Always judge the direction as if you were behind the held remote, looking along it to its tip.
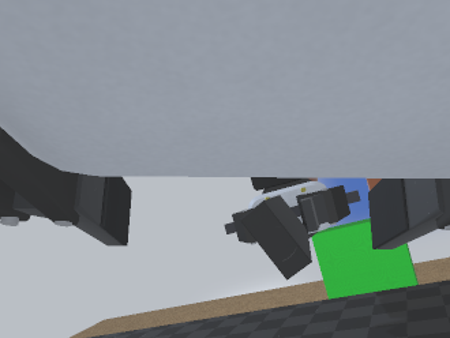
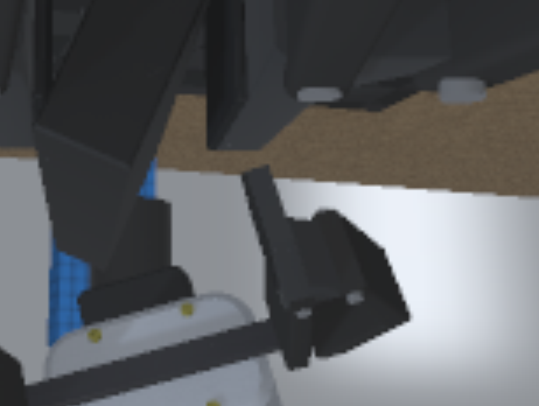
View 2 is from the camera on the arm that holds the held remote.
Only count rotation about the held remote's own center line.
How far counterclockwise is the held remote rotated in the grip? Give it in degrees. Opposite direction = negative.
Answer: -24
